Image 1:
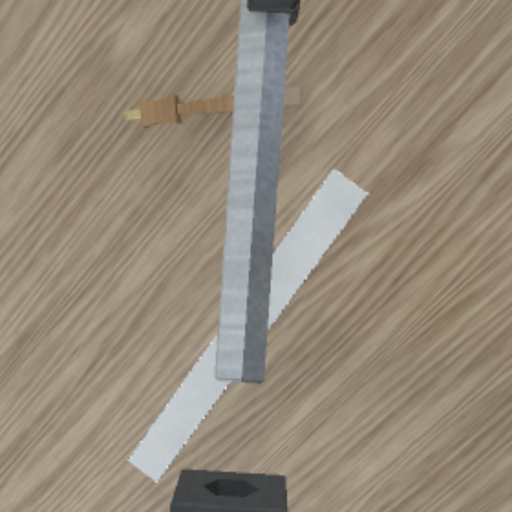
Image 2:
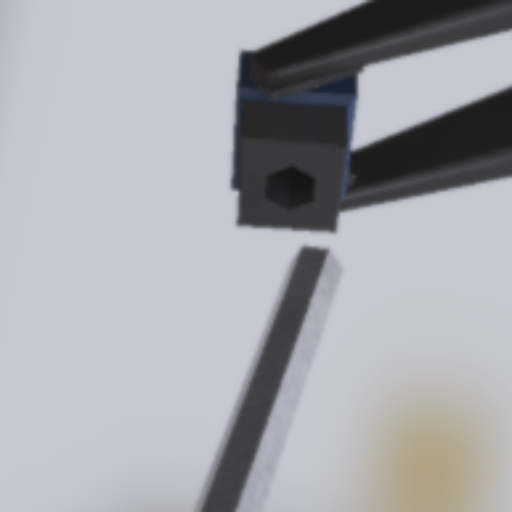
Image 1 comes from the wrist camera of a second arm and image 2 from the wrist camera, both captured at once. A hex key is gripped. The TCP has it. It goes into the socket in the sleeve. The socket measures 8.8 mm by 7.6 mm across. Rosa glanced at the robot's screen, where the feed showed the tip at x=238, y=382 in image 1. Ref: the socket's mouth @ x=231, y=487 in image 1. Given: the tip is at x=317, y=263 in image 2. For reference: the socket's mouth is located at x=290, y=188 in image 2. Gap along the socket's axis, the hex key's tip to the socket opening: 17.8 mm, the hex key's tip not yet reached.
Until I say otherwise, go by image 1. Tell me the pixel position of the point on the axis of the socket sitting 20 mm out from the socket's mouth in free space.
x=238, y=361
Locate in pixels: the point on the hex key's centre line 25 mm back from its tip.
x=250, y=209
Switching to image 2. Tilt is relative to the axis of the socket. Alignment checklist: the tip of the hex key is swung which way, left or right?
right
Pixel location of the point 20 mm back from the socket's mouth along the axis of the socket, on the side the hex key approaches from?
x=287, y=273
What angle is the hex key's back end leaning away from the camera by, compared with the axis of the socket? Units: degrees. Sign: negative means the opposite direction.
-1
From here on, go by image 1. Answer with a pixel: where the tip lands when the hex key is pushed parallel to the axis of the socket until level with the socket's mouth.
x=232, y=497
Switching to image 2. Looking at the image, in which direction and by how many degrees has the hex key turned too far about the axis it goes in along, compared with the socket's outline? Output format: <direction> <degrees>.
clockwise 23
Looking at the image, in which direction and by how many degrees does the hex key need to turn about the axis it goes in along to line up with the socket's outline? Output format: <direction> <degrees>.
counterclockwise 23
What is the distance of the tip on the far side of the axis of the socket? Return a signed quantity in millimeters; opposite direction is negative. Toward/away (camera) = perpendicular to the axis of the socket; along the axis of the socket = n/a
-0.1
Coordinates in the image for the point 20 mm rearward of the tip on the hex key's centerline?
x=283, y=356
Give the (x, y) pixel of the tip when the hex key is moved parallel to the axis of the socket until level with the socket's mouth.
x=318, y=188
